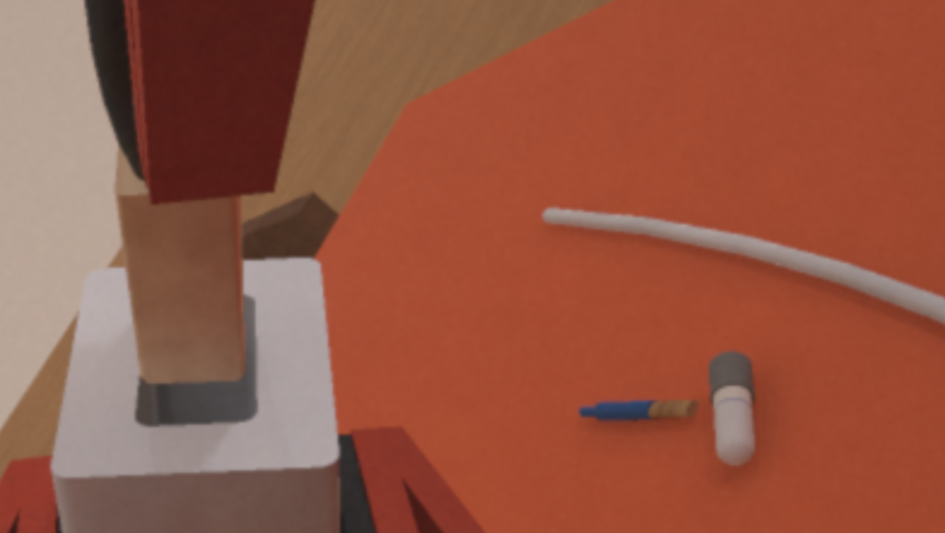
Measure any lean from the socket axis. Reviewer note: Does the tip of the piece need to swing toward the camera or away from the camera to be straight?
The tip needs to swing 13° toward the camera.
